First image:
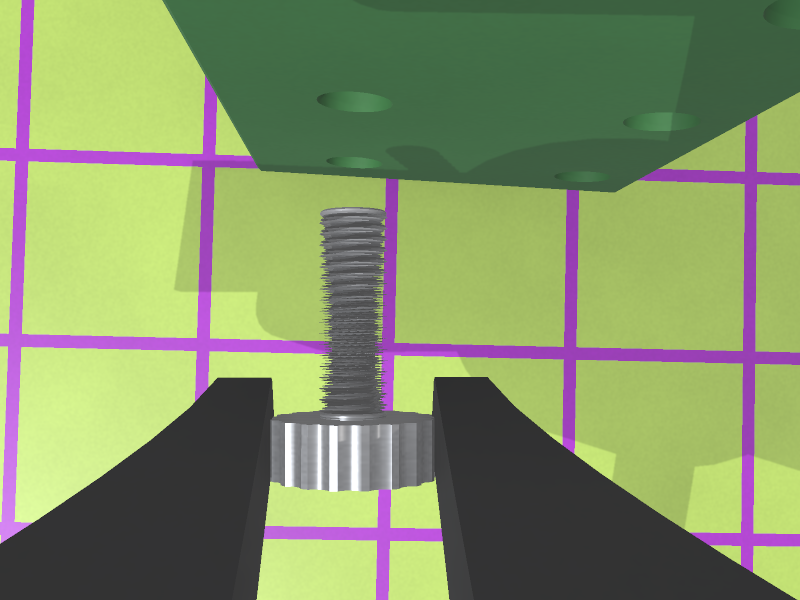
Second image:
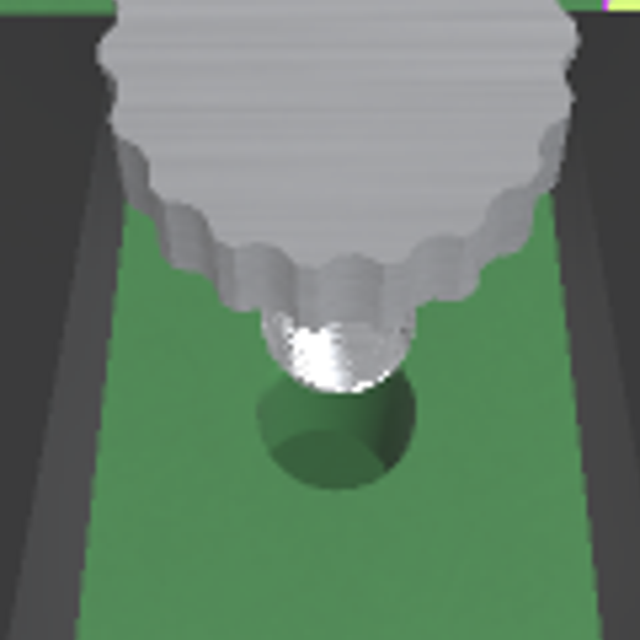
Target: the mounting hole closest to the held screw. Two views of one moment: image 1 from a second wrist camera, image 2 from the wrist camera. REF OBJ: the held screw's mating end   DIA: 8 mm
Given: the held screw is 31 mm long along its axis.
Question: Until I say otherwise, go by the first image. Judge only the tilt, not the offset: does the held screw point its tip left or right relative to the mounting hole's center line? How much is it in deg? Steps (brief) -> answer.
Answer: Tip at (353, 211)
30 mm back along its center line: (353, 471)
If it were straight, that would be at (338, 471)
The difference has a component of 14.5 px right
At about 8.72 px/mm, that's 14.5 / 8.72 = 1.7 mm
Its back end leans asin(1.7 / 30) = 3° that way, so its tip points left
Final answer: 3° left
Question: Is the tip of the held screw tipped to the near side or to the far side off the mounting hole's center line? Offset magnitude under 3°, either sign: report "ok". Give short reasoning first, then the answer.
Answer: Tip at (353, 211)
30 mm back along its center line: (353, 471)
If it were straight, that would be at (338, 471)
The difference has a component of 0.0 px to the far side
At about 1.36 px/mm, that's 0.0 / 1.36 = 0.0 mm
Its back end leans asin(0.0 / 30) = 0° that way
Final answer: ok
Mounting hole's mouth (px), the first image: (354, 102)
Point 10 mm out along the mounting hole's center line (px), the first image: (349, 188)
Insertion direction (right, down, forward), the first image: [0.05, -1.00, 0.04]
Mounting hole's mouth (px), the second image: (336, 410)
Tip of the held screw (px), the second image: (339, 320)
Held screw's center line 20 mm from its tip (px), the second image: (339, 153)
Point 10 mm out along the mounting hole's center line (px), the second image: (347, 346)
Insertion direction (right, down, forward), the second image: [-0.09, 0.54, 0.84]
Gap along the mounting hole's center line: 12.6 mm
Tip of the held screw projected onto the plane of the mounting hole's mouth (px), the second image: (326, 403)
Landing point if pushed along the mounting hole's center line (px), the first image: (359, 103)
